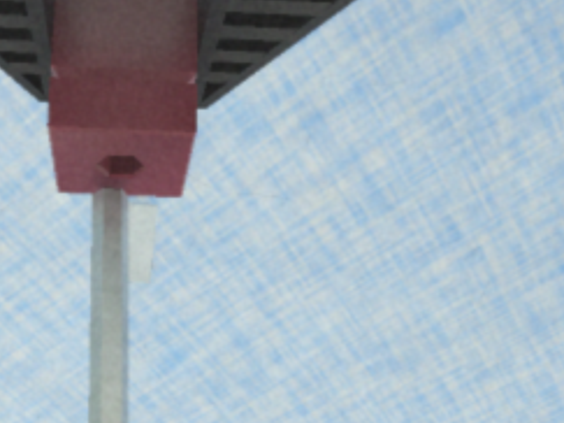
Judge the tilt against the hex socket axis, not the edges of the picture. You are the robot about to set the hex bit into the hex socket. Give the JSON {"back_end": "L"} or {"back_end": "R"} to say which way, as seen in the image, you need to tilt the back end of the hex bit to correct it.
{"back_end": "L"}
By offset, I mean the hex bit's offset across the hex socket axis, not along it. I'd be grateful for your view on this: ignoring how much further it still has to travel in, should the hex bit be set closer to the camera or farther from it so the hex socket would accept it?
closer
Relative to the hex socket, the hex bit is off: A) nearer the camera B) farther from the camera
B
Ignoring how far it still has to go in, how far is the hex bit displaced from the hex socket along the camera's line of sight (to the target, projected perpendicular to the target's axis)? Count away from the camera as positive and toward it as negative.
+5.4 mm
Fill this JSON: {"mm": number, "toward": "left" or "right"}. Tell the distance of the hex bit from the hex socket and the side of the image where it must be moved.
{"mm": 1.4, "toward": "right"}
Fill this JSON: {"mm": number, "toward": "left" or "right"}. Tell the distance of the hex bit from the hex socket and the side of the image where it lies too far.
{"mm": 1.4, "toward": "left"}
